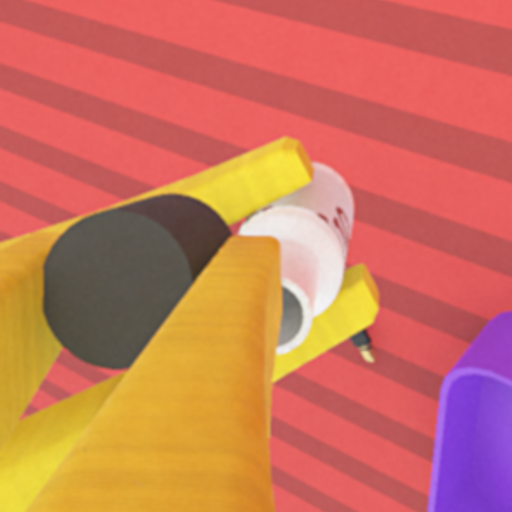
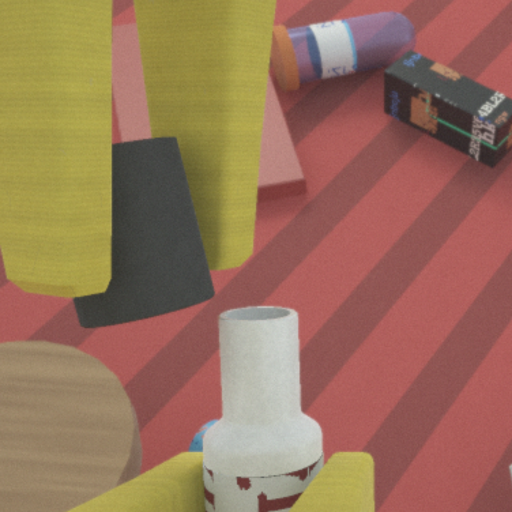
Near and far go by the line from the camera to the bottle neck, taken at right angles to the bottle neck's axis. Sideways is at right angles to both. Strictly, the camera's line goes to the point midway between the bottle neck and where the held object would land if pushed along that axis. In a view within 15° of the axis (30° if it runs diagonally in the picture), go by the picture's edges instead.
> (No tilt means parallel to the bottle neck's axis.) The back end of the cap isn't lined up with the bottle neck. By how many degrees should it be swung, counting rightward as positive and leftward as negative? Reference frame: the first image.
+9°

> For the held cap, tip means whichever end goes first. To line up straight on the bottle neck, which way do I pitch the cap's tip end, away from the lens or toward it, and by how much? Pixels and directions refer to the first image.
Toward the lens, 8°

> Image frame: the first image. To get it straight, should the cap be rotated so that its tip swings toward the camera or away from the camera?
Toward the camera

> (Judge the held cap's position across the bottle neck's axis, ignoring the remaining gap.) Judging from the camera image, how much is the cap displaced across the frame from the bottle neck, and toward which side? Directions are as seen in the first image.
15 mm toward the left

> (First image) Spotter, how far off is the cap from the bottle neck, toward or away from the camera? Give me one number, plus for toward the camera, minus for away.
+2 mm
